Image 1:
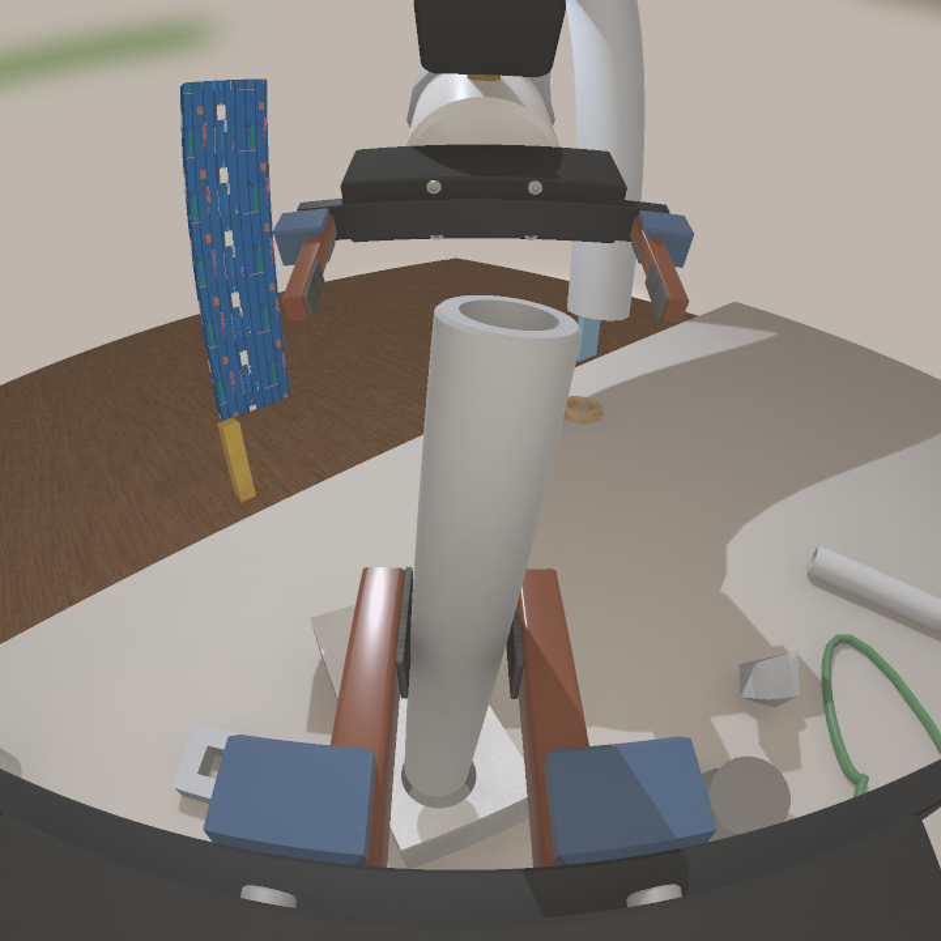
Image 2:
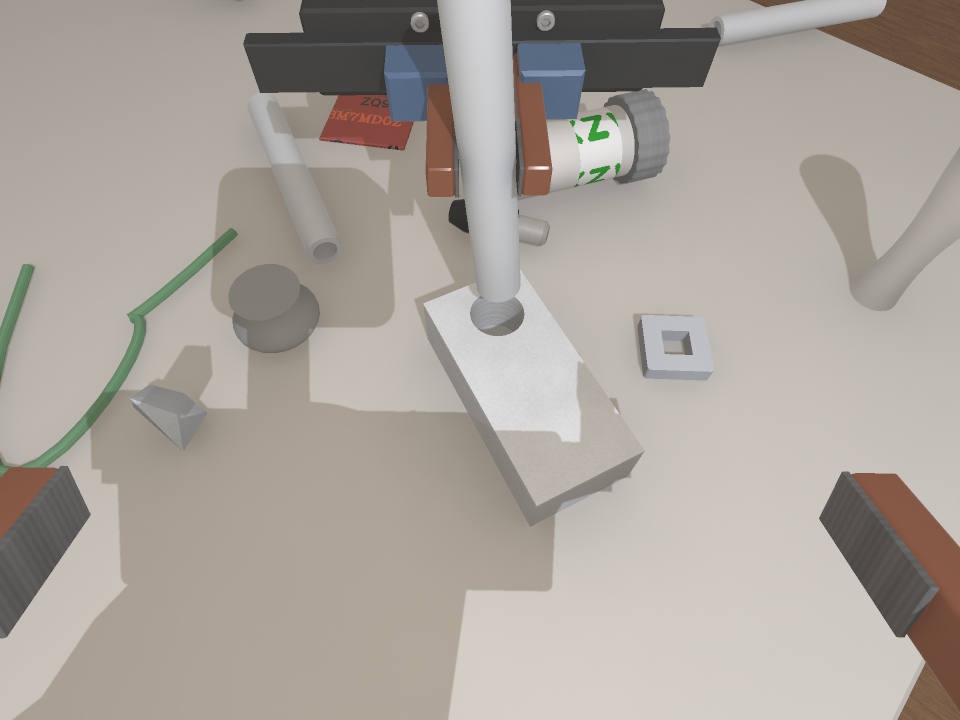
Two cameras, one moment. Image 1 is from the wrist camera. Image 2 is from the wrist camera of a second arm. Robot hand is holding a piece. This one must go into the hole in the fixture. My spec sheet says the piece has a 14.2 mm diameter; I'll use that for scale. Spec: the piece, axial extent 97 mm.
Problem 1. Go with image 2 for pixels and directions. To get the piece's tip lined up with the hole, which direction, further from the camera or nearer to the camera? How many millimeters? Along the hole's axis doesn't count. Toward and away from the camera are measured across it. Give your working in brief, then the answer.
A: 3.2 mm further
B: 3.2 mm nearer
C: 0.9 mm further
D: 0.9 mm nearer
Image 2: tip at (498,284), hole at (497,313)
Image 1: tip at (436,767), hole at (438,774)
Let g be the gap along the axis, d the offset away from image 2's camera, and s the offset to the right in image 2
s ≈ -0.1 mm
In image 2 it looks 9.2 mm out along the axis: 0.57 g + 0.82 d = 9.2
In image 1 it looks 1.6 mm out along the axis: 0.39 g - 0.91 d + 0.15 s = 1.6
Solving: g = 11.6 mm, d = 3.2 mm
Final answer: B
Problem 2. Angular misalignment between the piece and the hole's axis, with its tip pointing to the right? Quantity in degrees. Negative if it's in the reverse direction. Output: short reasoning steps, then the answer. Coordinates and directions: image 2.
Tip at (498,284)
50 mm back along its center line: (487,161)
If it were straight, that would be at (505,161)
The difference has a component of 18.1 px to the left
At about 4.01 px/mm, that's 18.1 / 4.01 = 4.5 mm
Its back end leans asin(4.5 / 50) = 5° that way, so its tip points to the right
Final answer: 5
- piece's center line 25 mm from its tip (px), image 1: (445,716)
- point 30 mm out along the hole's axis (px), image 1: (435,716)
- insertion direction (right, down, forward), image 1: [-0.03, 0.84, 0.55]
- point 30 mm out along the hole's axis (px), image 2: (500,254)
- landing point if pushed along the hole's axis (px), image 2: (497,305)
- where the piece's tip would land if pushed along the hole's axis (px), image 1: (437,786)
